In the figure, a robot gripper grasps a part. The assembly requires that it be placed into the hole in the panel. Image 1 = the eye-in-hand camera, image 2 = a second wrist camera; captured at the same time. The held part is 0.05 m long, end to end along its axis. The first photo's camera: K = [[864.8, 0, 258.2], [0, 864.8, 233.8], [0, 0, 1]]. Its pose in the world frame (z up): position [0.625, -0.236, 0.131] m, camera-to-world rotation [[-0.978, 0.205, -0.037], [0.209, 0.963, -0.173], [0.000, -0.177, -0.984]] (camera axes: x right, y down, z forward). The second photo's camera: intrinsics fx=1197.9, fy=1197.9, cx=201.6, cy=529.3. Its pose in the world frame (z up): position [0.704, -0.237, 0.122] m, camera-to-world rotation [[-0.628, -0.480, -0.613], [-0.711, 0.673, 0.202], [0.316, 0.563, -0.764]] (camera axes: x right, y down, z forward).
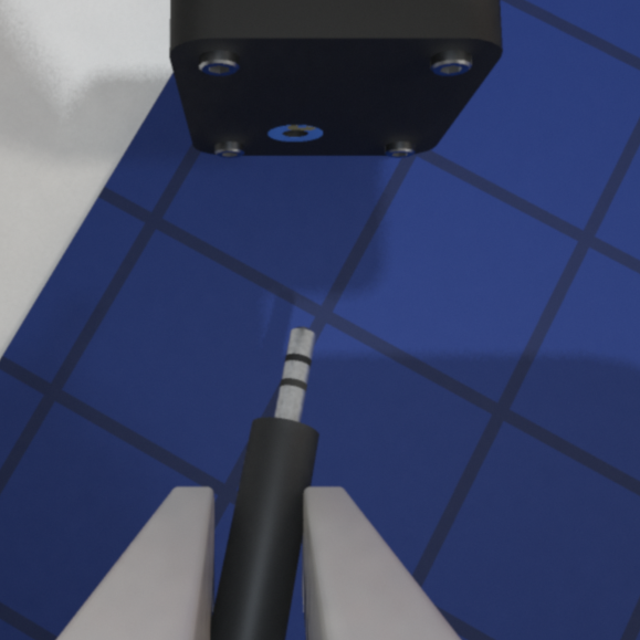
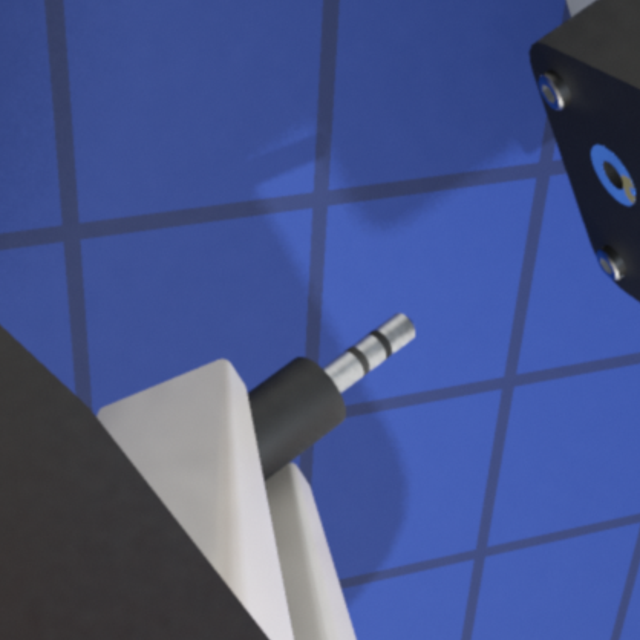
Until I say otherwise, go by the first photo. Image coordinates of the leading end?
x=303, y=330
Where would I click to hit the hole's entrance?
x=295, y=133
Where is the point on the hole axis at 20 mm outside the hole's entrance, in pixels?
x=296, y=272
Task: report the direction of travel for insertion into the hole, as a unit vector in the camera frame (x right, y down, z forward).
[0.00, -0.98, 0.18]
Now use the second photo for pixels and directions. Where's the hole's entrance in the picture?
x=613, y=175
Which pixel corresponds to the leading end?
x=407, y=323
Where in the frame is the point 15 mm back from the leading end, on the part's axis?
x=311, y=395
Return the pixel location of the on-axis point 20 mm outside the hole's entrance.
x=462, y=277
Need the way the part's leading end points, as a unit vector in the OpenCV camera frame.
[0.76, -0.58, 0.30]
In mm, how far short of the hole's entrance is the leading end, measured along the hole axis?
27.9 mm
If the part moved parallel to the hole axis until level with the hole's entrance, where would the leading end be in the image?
x=615, y=182
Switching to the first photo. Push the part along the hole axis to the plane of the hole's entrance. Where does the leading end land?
x=302, y=133
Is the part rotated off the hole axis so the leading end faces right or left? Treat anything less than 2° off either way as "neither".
right
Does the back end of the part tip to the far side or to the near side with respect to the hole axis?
near side
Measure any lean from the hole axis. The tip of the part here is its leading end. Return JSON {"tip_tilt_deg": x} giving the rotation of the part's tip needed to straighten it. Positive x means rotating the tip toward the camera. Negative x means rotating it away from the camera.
{"tip_tilt_deg": 19.4}
